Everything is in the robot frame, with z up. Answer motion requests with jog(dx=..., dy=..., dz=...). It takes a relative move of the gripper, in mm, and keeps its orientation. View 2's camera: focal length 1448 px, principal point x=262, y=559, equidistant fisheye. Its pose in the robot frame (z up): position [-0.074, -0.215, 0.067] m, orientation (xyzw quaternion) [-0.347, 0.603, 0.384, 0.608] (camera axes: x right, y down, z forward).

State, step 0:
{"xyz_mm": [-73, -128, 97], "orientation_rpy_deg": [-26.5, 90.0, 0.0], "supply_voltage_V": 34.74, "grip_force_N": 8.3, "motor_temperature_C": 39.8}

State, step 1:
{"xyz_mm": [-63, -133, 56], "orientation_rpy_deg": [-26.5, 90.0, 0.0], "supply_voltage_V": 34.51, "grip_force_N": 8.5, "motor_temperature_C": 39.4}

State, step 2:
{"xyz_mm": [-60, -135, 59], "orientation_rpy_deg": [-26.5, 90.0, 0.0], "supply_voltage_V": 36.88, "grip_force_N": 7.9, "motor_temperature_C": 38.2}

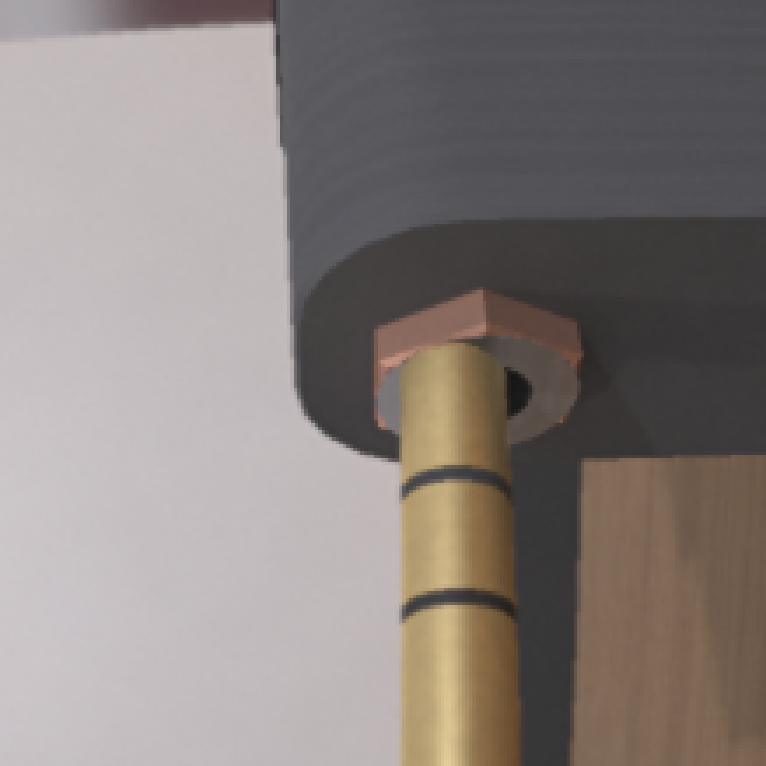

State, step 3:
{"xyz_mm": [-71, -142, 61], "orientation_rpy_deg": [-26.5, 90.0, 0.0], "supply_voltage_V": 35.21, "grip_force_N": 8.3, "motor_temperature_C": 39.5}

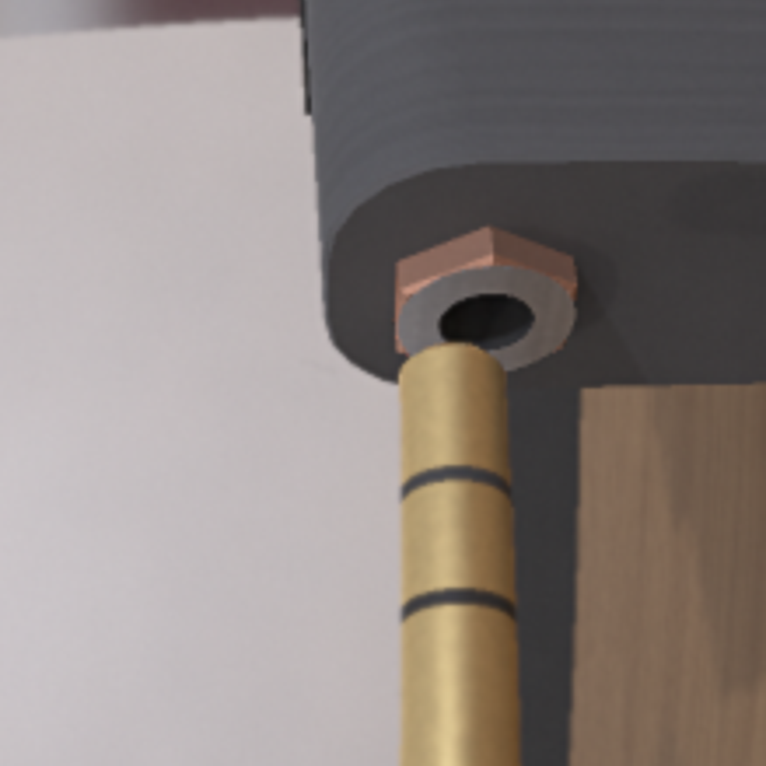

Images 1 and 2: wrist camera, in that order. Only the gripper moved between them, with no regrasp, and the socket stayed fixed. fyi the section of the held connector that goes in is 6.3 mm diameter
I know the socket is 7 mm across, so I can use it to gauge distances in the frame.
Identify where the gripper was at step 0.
[-73, -128, 97]

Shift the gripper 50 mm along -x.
jog(dx=-50, dy=0, dz=0)
